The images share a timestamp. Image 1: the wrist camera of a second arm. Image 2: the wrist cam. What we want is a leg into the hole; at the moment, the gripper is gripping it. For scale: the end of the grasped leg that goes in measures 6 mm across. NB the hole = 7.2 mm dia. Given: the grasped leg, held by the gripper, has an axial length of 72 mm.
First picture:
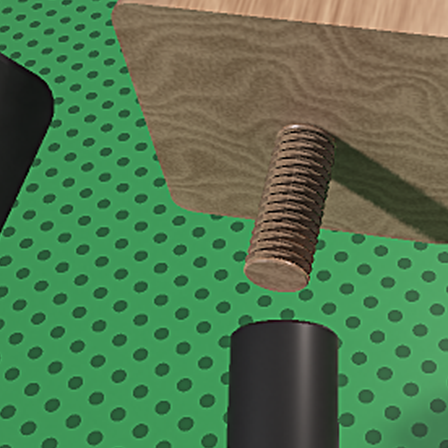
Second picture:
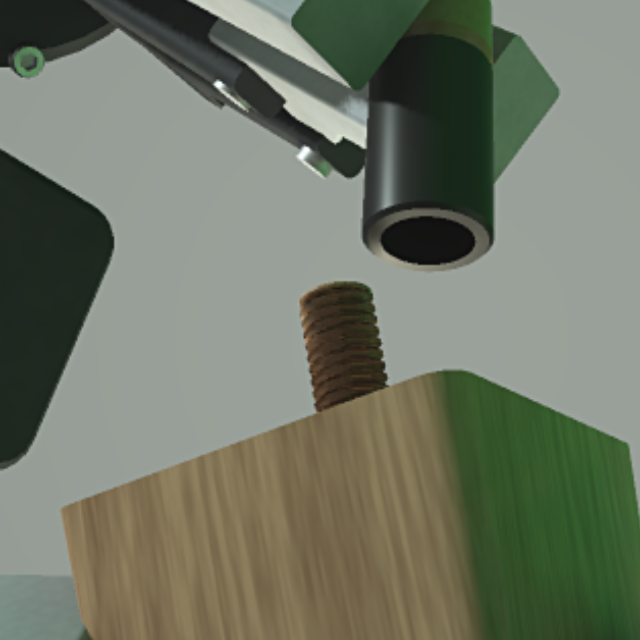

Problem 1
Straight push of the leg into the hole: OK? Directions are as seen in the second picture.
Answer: Not yet. Swing the leg's back end 12 deg to the left and 4 deg nearer to the camera, pivoting on its tip. Shift the leg 7 mm to the right and 4 mm nearer to the camera. Then guide it straight in.
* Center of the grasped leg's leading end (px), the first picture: (275, 277)
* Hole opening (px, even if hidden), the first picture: (284, 334)
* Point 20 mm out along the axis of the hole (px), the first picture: (287, 146)
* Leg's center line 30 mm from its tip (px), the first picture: (333, 22)
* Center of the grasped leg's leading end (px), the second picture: (335, 296)
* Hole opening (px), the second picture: (427, 241)
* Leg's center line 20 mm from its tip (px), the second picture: (377, 547)
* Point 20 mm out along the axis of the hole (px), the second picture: (422, 494)
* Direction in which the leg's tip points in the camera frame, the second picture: [-0.18, -0.92, 0.36]
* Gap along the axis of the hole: 3 mm
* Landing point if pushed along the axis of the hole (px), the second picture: (337, 266)
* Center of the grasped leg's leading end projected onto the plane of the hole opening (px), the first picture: (275, 306)
